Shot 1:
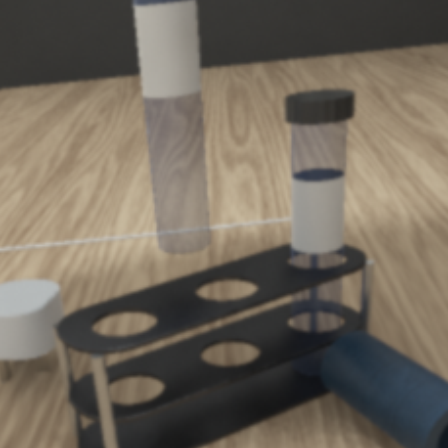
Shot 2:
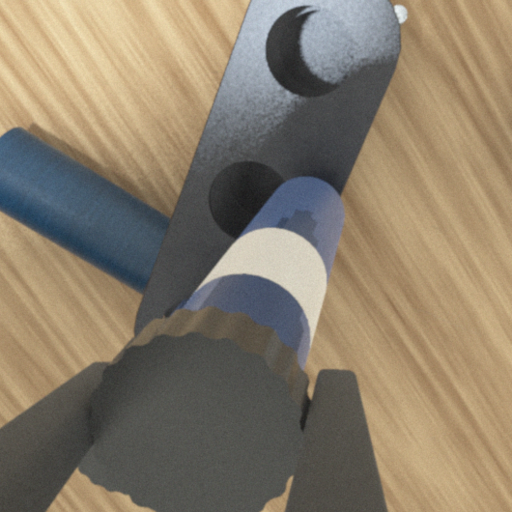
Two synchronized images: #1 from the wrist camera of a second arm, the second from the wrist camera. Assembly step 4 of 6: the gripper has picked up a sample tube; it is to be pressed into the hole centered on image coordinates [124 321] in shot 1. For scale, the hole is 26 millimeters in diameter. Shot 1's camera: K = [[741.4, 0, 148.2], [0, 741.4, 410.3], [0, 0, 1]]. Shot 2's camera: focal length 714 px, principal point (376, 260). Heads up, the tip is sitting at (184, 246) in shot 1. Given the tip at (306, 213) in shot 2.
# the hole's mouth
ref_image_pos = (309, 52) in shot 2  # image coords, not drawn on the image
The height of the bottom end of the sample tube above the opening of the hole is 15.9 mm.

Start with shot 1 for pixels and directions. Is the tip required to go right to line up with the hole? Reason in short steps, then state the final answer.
Tip at (184, 246), hole at (124, 321)
Gap along the axis ≈ 15.9 mm
Pushed straight in, it lands at (187, 281)
Its miss has a component of 66.7 px right
Scale that way ≈ 2.42 px/mm
Offset = 66.7 / 2.42 = 27.6 mm
Answer: No
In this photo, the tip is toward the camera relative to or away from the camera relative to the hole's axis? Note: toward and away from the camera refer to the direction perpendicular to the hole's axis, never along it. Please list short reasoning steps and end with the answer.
Tip at (184, 246), hole at (124, 321)
Gap along the axis ≈ 15.9 mm
Pushed straight in, it lands at (187, 281)
Its miss has a component of 32.8 px away from the camera
Scale that way ≈ 0.93 px/mm
Offset = 32.8 / 0.93 = 35.3 mm
Answer: Away
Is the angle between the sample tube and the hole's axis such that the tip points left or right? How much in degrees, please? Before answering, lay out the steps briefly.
Tip at (184, 246)
50 mm back along its center line: (174, 121)
If it were straight, that would be at (174, 121)
The difference has a component of 0.0 px left
At about 2.58 px/mm, that's 0.0 / 2.58 = 0.0 mm
Its tail end leans asin(0.0 / 50) = 0° that way
Answer: 0 degrees
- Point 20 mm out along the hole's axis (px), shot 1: (118, 273)
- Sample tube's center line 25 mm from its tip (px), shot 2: (295, 235)
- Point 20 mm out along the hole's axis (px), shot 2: (300, 52)
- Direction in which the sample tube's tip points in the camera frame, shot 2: [0.02, -0.29, 0.96]
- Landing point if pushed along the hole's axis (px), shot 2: (312, 202)
